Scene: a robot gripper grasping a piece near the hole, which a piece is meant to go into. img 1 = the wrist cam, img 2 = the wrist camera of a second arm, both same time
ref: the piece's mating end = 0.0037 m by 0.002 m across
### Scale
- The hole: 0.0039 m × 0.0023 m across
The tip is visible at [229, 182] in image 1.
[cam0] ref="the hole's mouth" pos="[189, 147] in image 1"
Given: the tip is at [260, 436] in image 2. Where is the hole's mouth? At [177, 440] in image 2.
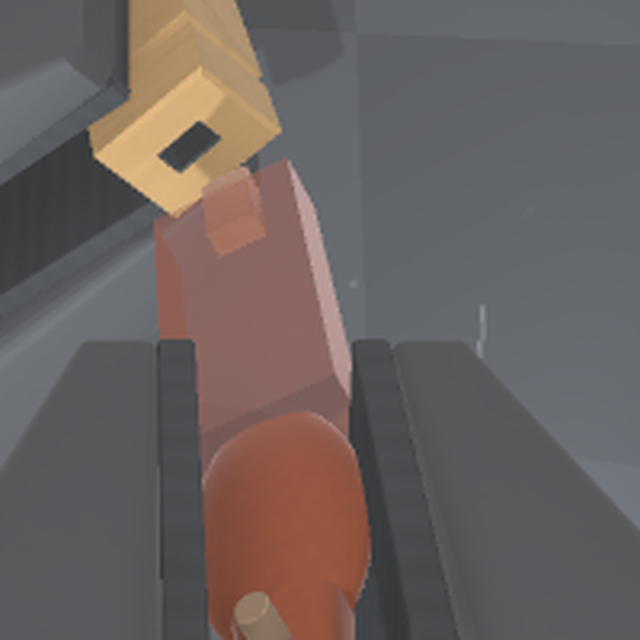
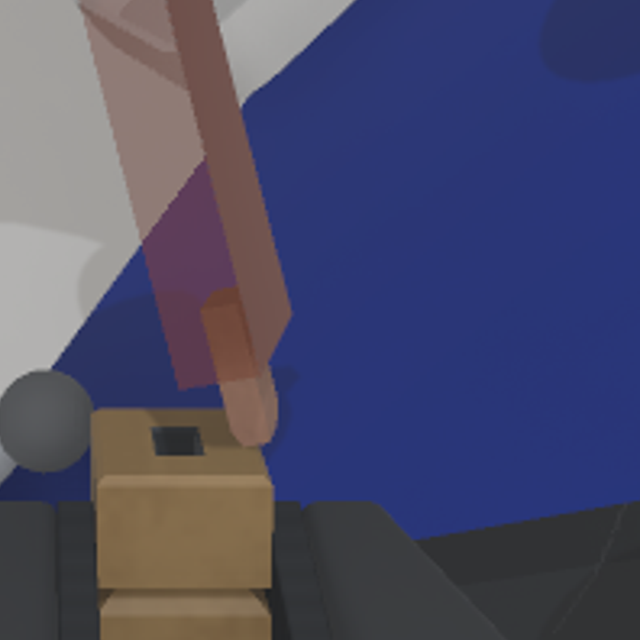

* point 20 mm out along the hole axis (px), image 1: [245, 346]
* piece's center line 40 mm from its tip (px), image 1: [281, 540]
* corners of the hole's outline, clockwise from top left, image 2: [153, 428], [195, 428], [201, 454], [158, 454]
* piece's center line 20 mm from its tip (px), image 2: [169, 80]
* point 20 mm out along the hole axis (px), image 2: [180, 76]
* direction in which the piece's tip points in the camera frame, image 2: [0.25, 0.97, 0.05]
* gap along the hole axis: 0.3 mm
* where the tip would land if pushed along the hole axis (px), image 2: [260, 441]
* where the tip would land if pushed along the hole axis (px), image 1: [228, 179]
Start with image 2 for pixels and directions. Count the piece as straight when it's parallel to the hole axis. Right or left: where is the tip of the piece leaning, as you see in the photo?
right
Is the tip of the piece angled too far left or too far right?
Too far right
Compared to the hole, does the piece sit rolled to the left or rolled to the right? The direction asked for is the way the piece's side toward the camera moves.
left
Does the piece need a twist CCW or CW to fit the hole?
It needs a 17° twist CCW.
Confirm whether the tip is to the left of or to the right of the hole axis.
right
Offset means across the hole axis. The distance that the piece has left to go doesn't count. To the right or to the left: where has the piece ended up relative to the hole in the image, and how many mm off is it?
To the right, 4.5 mm
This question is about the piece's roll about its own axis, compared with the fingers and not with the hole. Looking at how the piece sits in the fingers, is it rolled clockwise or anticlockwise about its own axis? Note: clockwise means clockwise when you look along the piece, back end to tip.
anticlockwise
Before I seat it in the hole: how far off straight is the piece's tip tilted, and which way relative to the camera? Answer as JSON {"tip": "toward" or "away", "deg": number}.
{"tip": "toward", "deg": 2}
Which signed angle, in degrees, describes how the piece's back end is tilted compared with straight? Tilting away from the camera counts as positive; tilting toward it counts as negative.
+2°
